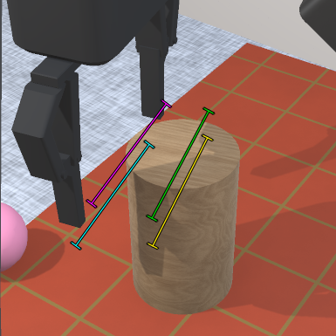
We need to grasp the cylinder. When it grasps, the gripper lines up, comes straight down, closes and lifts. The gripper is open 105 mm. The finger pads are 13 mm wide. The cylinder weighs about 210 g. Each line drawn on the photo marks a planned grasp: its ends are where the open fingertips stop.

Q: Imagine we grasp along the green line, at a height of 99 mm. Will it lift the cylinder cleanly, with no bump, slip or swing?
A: Yes.
